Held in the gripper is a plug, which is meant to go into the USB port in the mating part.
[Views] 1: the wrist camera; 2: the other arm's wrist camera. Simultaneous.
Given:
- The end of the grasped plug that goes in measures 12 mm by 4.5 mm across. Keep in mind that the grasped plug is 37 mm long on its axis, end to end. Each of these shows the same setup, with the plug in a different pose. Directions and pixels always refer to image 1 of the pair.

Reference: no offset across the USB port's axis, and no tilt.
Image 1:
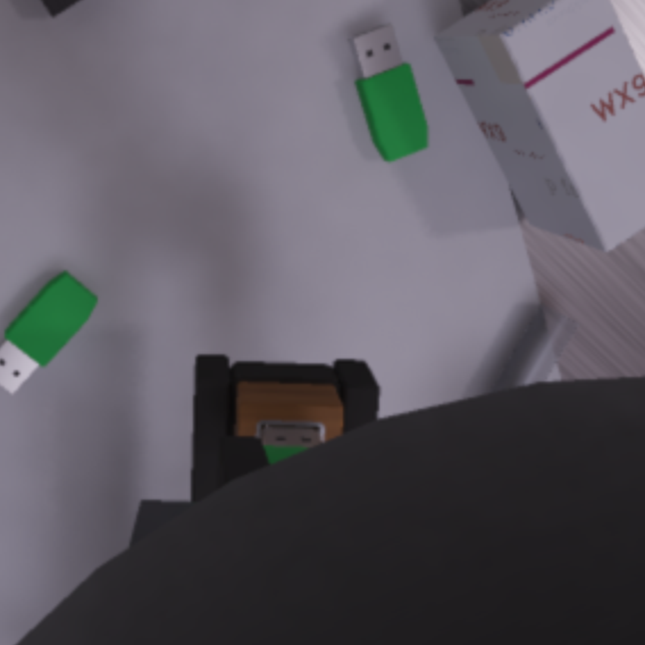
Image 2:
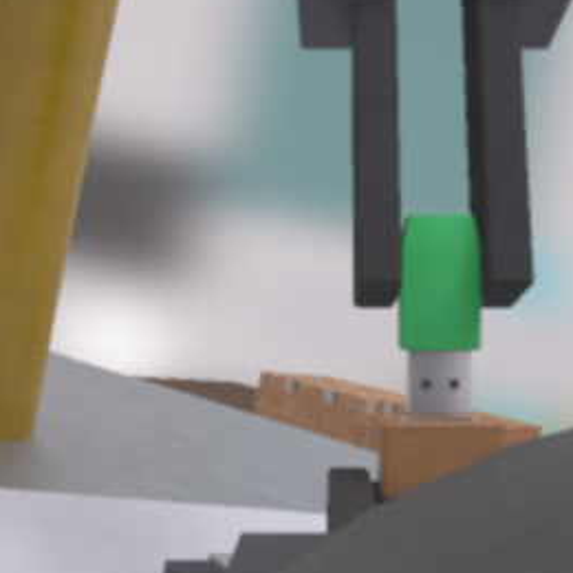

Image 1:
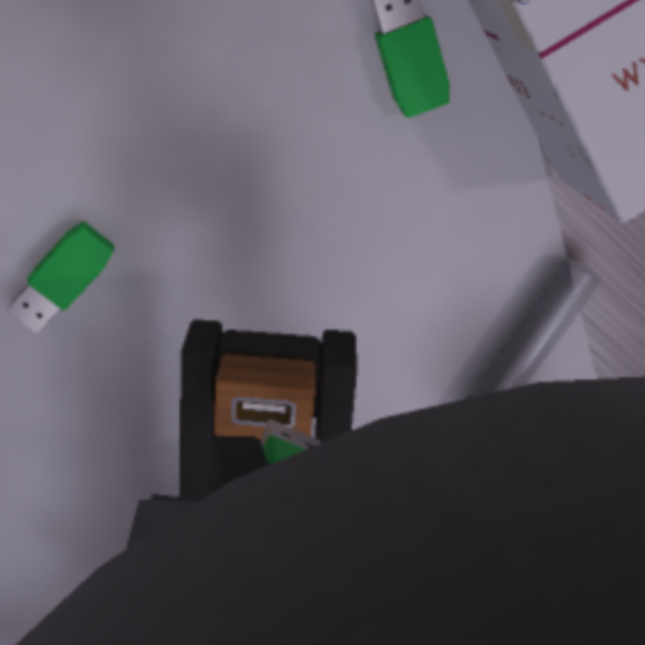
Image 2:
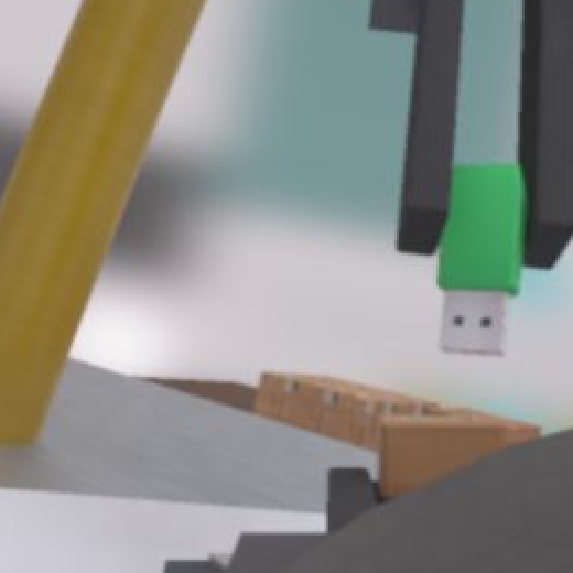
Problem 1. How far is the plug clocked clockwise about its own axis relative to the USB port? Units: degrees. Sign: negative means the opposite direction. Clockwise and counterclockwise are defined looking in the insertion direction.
22
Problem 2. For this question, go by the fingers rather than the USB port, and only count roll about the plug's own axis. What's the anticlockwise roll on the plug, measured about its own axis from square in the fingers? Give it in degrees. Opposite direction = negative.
-22
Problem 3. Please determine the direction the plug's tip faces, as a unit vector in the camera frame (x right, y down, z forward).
[0.04, -0.20, 0.98]
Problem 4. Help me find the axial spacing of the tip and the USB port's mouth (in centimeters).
1.2 cm

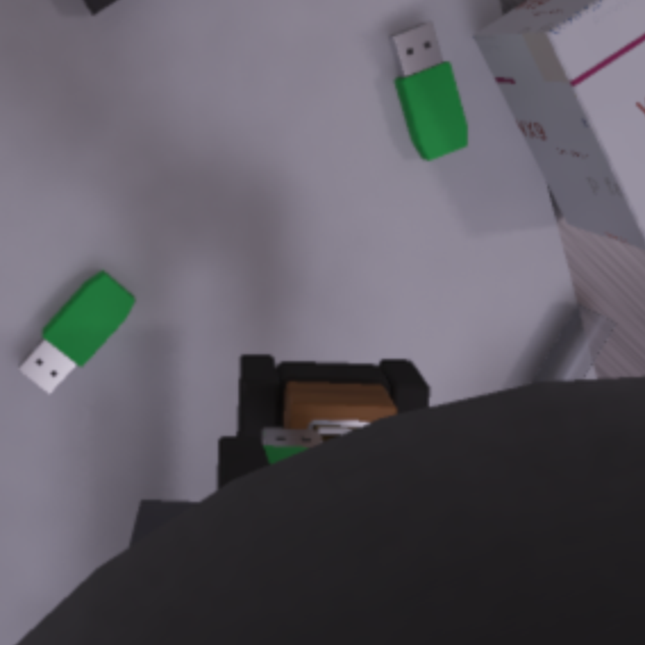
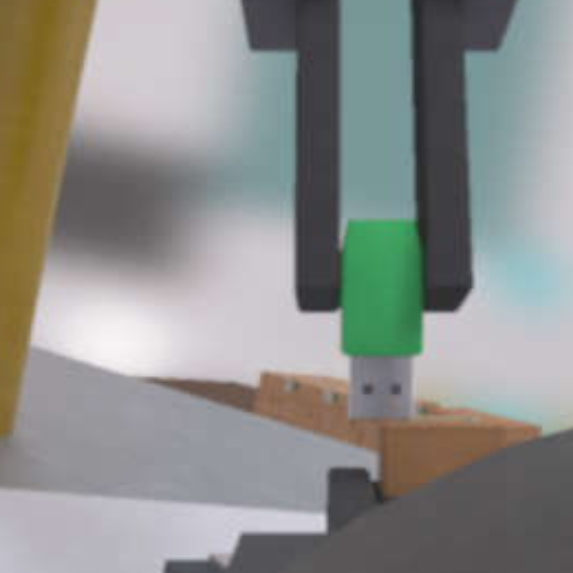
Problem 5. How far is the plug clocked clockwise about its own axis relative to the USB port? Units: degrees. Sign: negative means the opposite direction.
0
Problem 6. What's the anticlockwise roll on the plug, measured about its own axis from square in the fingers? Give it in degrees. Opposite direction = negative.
0
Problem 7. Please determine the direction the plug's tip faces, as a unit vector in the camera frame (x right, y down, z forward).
[0.04, -0.20, 0.98]
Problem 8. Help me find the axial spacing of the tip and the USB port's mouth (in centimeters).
0.0 cm
